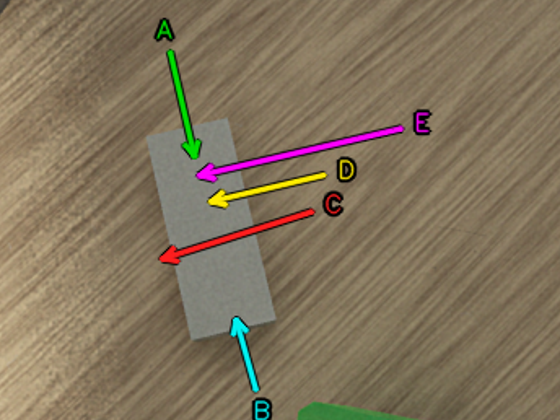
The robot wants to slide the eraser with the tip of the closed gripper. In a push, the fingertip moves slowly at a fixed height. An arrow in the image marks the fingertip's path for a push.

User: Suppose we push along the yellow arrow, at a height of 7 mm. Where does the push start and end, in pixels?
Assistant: From (323, 175) to (211, 201)

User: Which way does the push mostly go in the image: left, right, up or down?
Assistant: left

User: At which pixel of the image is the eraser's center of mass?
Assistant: (212, 231)

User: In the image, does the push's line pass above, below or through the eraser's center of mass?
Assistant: Above it

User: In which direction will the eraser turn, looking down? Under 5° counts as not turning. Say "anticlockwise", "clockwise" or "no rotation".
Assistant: anticlockwise
